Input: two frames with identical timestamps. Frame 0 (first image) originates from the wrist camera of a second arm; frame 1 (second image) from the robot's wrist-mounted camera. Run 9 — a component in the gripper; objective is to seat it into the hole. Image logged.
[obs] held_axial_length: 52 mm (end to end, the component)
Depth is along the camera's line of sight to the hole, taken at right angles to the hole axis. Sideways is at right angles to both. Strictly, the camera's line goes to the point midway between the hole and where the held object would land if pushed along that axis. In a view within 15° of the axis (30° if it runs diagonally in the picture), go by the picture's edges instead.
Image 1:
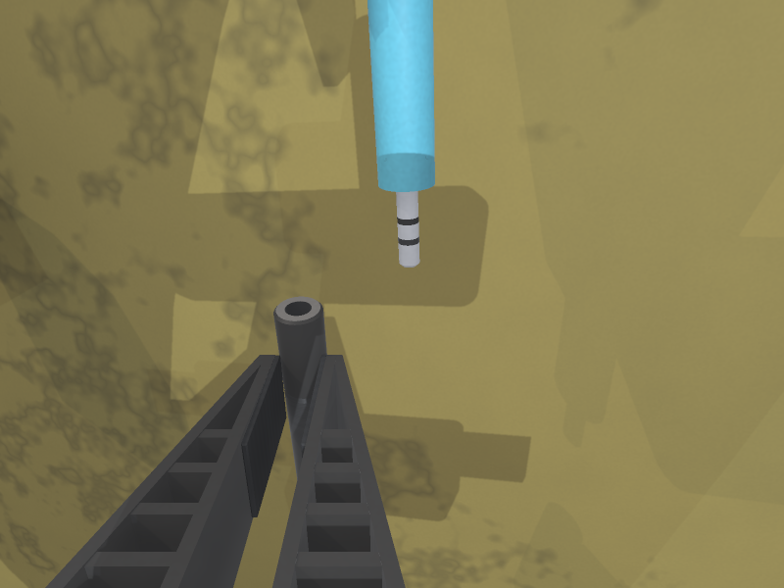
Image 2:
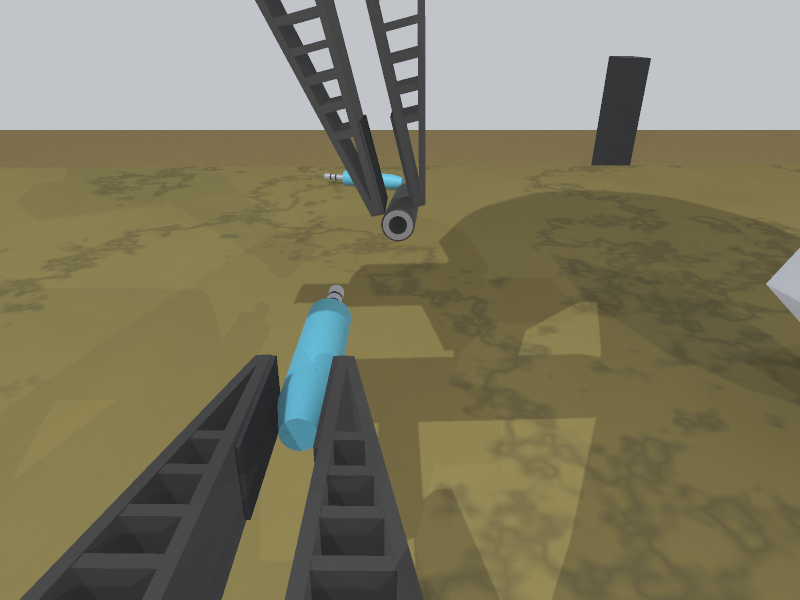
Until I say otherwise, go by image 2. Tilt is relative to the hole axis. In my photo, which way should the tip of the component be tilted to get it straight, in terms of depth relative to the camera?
Away from the camera
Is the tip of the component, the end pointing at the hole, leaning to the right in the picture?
No
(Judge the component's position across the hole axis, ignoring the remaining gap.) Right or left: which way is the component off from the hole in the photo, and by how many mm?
Left, 6.3 mm
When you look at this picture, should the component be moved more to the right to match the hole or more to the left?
right
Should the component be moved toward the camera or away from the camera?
toward the camera
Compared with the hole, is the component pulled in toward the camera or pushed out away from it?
Pushed out
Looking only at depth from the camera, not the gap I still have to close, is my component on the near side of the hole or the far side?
It's on the far side.
